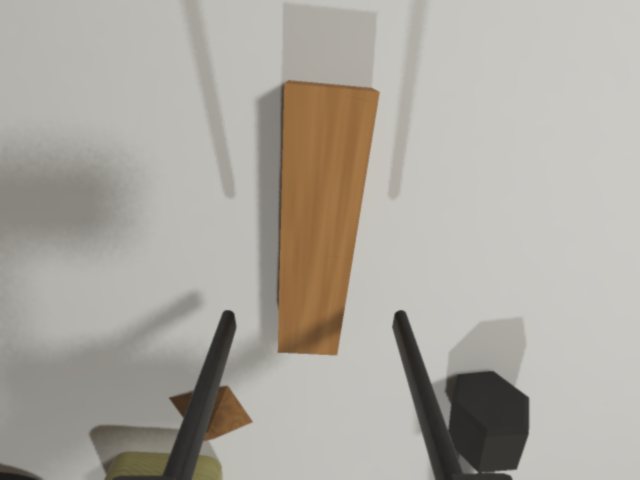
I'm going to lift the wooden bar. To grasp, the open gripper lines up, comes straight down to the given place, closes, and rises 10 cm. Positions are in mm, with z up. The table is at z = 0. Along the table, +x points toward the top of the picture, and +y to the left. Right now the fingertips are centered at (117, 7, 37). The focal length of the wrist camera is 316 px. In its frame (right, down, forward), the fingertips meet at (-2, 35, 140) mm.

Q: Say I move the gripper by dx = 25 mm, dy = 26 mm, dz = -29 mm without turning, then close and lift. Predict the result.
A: A finger hits the wooden bar on the way in.
